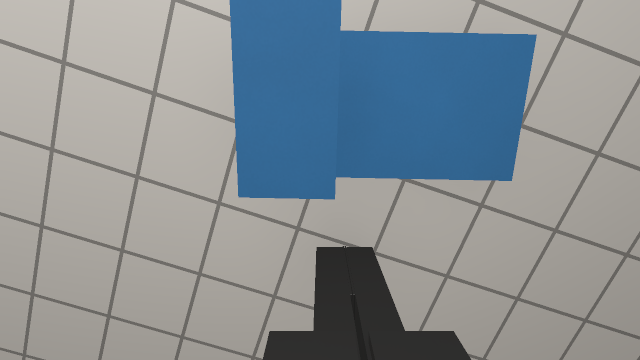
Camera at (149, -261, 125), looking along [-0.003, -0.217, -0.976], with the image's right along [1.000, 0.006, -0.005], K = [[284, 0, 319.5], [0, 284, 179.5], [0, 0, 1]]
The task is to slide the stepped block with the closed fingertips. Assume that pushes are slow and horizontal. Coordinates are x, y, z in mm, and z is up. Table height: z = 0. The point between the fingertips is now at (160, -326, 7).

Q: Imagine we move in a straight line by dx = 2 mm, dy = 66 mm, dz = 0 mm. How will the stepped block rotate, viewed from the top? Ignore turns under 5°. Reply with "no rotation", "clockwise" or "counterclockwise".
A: no rotation

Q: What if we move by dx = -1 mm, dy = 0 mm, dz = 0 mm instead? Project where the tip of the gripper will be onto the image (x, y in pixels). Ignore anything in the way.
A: (342, 263)
